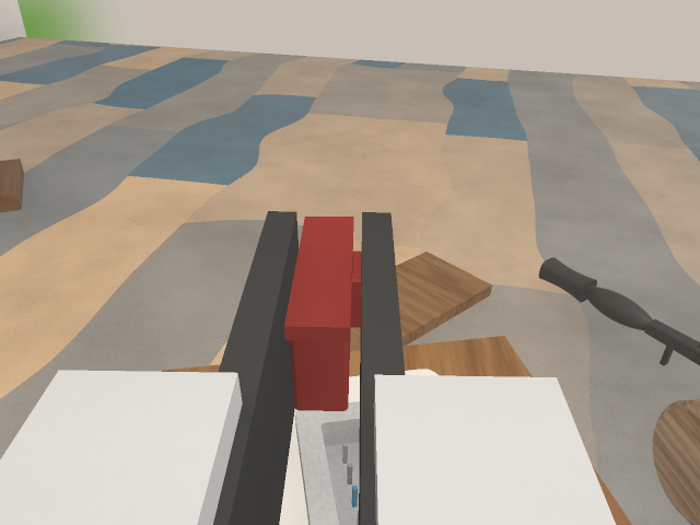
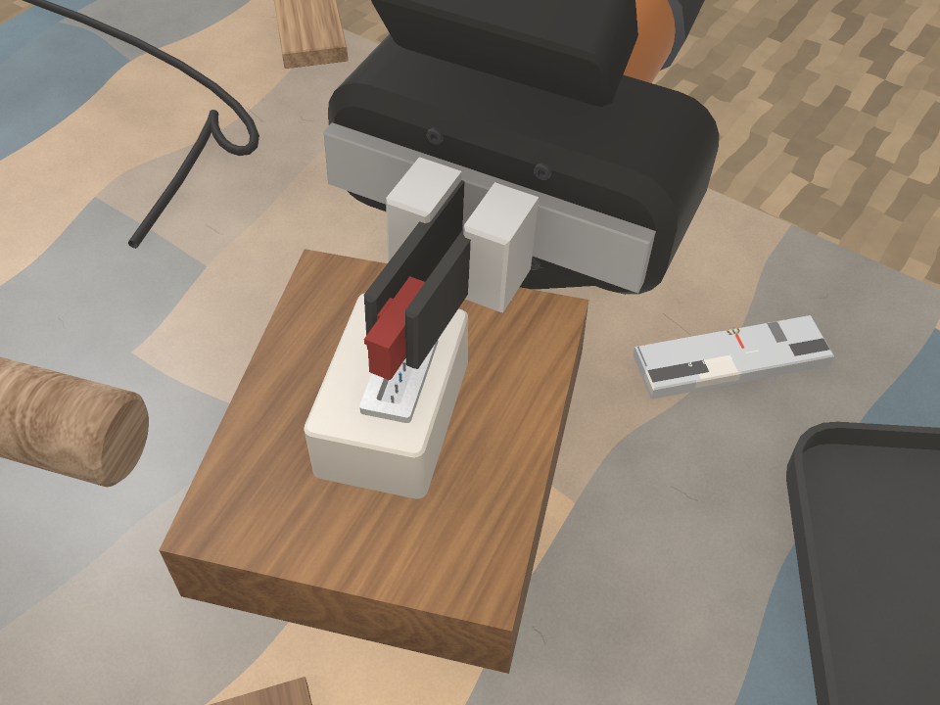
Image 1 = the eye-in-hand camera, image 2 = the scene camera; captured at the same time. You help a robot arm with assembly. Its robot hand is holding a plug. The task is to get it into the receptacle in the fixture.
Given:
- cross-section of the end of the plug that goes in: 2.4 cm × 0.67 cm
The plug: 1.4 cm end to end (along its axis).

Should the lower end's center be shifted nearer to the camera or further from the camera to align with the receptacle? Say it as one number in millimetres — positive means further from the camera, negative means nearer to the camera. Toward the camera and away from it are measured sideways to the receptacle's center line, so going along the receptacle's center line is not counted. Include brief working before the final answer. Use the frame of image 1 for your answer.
Image 1: lower end at (326, 347), receptacle at (355, 481)
Image 2: lower end at (400, 346), receptacle at (399, 369)
Let g be the gap along the axis, d the offset away from image 1's camera, and s the offset to the right in image 1
s ≈ -4.7 mm
In image 1 it looks 17.5 mm out along the axis: 0.61 g + 0.79 d + 0.03 s = 17.5
In image 2 it looks 6.2 mm out along the axis: 0.62 g - 0.68 d + 0.4 s = 6.2
Solving: g = 20.3 mm, d = 6.6 mm
Final answer: -6.6

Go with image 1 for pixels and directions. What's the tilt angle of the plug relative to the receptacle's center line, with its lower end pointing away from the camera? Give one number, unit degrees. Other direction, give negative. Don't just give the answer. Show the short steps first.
If it were straight, the plug would be seen about 51° from end-on
It's seen about 48° from end-on
Its tail end leans 51 - 48 = 3° nearer to the camera, so its lower end points further from the camera
Final answer: 3

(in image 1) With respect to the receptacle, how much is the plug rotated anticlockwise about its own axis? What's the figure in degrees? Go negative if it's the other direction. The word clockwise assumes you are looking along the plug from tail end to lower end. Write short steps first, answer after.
Across its lower end, its midline runs from (303, 347) to (350, 348)
Matched to the receptacle, that would run from (303, 350) to (349, 345)
So it's rolled about 12° clockwise
Final answer: -12

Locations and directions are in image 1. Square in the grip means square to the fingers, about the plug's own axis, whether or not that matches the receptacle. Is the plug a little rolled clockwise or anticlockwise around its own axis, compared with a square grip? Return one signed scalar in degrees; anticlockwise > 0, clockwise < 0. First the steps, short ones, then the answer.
Across its lower end, its midline runs from (303, 347) to (350, 348)
Square in the fingers, that would run from (303, 347) to (350, 348)
So it's rolled about 0°
Final answer: 0

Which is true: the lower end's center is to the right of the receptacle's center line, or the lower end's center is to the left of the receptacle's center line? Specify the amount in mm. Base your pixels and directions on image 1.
left, 4.7 mm
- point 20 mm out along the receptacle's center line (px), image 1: (359, 381)
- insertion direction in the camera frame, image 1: [-0.03, 0.86, 0.51]
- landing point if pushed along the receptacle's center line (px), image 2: (403, 391)
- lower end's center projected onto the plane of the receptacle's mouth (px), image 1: (326, 445)
